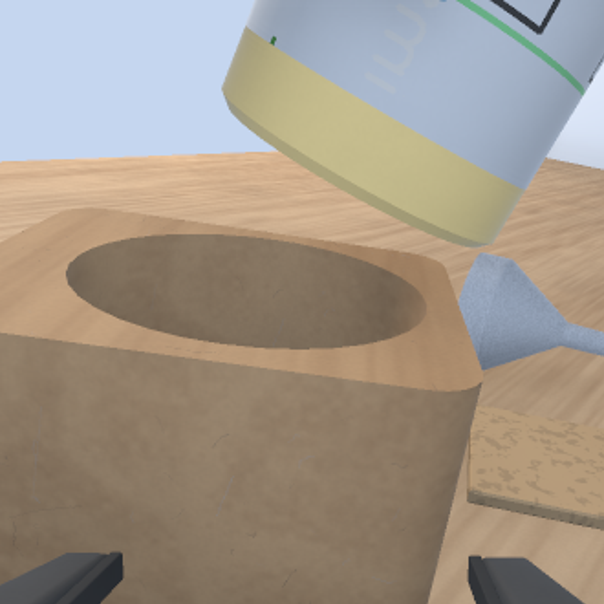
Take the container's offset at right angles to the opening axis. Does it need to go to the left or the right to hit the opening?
left

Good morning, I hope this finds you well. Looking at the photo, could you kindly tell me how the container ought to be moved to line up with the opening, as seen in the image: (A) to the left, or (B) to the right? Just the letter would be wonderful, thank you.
A

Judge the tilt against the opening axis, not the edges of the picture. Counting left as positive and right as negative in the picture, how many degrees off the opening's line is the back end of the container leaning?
-20°

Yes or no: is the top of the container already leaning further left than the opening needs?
no

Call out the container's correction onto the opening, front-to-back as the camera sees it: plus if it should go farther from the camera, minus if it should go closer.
-18.6 mm

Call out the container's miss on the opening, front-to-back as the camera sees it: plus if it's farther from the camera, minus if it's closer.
+18.6 mm
